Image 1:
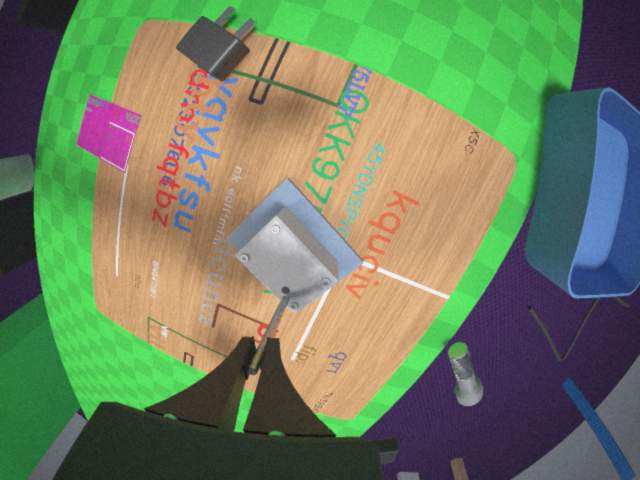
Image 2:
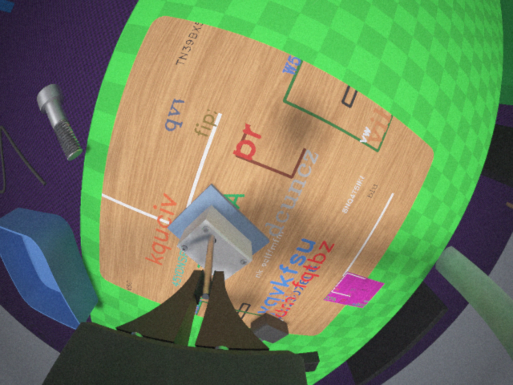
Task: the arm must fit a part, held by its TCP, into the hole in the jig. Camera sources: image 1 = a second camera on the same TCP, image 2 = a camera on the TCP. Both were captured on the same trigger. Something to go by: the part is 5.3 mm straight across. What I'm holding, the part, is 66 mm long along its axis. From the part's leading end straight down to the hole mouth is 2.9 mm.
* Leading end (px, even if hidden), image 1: [285, 299]
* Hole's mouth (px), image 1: [285, 290]
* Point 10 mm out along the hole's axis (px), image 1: [282, 298]
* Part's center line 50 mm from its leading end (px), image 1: [262, 349]
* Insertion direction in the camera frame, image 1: [0.06, -0.32, 0.95]
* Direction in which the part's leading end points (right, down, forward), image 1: [0.13, -0.32, 0.94]
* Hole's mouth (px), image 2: [213, 240]
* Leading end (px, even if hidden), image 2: [211, 237]
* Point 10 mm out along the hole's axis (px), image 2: [211, 247]
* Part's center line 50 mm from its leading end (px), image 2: [207, 278]
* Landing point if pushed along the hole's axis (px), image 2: [212, 235]
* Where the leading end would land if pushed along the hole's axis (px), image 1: [286, 296]

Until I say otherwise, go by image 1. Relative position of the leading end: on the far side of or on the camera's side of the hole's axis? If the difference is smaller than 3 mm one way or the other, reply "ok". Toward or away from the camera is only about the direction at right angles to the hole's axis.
Far side
